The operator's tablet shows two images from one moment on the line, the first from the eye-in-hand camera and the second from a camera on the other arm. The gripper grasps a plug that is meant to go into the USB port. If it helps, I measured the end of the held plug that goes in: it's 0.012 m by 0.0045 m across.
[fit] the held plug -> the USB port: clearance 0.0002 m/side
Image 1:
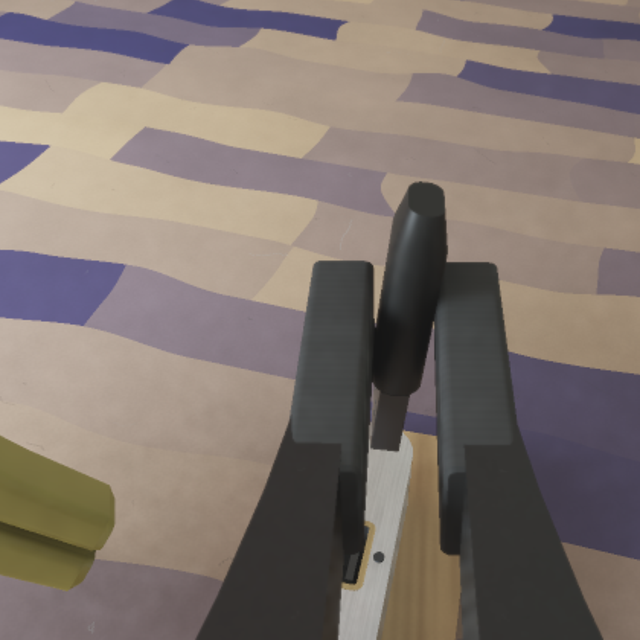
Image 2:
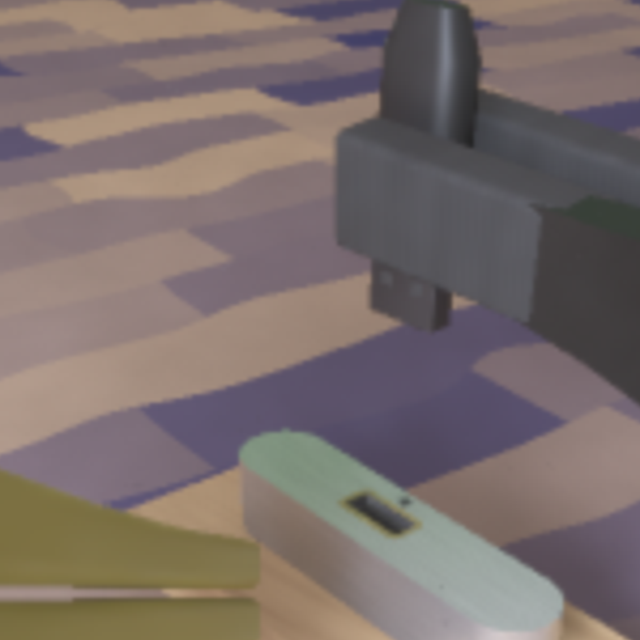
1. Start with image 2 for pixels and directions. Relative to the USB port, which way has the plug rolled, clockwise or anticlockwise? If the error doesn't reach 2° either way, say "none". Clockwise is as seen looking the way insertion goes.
anticlockwise

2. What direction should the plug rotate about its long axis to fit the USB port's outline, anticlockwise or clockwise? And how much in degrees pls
clockwise, 9°

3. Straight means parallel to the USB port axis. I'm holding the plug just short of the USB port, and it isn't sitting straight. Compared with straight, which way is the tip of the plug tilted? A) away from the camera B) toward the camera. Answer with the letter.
B

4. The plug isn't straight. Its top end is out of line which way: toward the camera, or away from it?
away

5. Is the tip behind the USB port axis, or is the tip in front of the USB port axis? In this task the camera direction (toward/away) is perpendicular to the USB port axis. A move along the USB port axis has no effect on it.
behind

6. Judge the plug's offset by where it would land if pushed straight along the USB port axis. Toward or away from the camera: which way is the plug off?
Away from the camera

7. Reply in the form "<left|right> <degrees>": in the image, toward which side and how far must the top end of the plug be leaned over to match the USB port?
left 3

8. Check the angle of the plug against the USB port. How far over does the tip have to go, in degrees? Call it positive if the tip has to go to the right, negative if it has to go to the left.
+3°
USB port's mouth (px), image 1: (349, 552)
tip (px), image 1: (385, 422)
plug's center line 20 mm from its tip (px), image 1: (403, 325)
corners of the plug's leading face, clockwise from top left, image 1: (372, 394), (399, 397), (398, 453), (369, 449)
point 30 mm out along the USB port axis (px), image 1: (358, 428)
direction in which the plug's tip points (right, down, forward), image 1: [-0.15, 0.86, 0.49]
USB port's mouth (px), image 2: (380, 513)
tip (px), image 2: (408, 318)
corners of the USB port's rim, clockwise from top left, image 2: (343, 502), (366, 492), (417, 525), (394, 536)
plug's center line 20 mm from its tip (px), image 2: (420, 179)
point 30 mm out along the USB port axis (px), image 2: (384, 341)
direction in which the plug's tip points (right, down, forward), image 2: [-0.09, 0.82, 0.56]
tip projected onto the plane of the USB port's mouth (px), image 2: (401, 505)
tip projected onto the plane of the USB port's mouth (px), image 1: (373, 558)
